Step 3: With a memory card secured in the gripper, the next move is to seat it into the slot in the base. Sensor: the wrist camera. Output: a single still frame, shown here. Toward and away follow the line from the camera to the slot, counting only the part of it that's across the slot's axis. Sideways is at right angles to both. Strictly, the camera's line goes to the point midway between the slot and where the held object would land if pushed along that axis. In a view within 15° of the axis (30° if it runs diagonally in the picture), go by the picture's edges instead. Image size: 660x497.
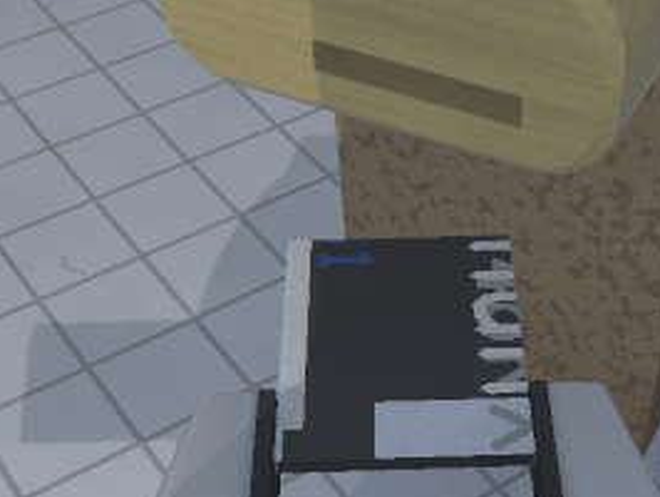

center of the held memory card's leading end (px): (398, 244)
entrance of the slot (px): (414, 83)
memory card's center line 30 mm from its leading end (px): (405, 447)
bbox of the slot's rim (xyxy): [311, 38, 522, 129]
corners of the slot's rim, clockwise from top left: (311, 38), (522, 97), (521, 129), (314, 70)
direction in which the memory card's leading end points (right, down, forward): [-0.05, -0.78, 0.63]
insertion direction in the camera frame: [0.44, -0.72, 0.54]
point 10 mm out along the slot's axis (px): (371, 132)
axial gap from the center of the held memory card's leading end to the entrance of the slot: 13.3 mm
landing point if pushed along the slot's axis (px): (451, 177)
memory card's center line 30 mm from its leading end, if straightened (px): (253, 429)

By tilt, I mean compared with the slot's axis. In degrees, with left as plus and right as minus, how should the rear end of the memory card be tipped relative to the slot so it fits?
+23°

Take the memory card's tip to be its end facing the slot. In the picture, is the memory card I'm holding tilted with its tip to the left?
Yes

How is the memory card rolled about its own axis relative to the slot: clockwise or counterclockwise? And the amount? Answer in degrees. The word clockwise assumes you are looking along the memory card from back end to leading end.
0°

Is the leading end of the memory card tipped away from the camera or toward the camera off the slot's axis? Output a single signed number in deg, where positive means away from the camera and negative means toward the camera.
18

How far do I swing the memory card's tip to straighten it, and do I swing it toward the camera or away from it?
18°, toward the camera

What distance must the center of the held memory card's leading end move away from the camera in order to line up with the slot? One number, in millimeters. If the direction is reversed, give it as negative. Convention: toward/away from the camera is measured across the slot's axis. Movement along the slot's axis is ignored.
-6.5

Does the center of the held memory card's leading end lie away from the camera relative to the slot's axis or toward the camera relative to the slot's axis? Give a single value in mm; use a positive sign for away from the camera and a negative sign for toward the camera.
6.5

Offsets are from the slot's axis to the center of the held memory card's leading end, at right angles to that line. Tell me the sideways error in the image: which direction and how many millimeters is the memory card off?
Right, 9.7 mm

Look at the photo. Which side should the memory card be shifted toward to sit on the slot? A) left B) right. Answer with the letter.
A
